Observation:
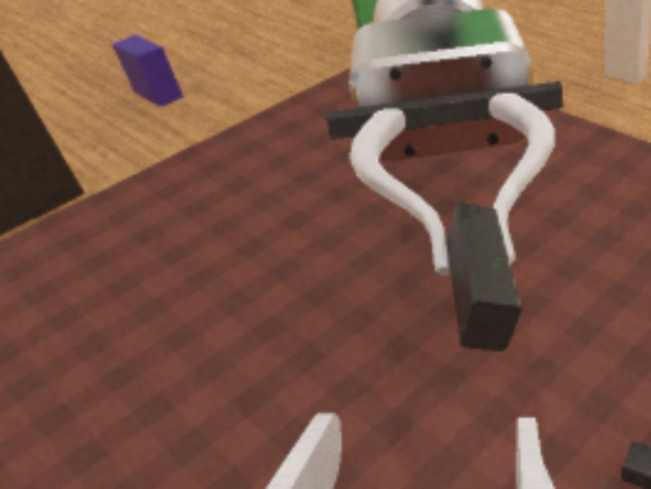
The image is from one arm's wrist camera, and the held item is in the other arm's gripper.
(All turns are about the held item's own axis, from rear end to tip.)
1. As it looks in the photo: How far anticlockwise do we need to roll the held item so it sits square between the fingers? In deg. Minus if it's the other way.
21

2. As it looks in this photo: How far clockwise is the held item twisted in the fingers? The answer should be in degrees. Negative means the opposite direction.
21
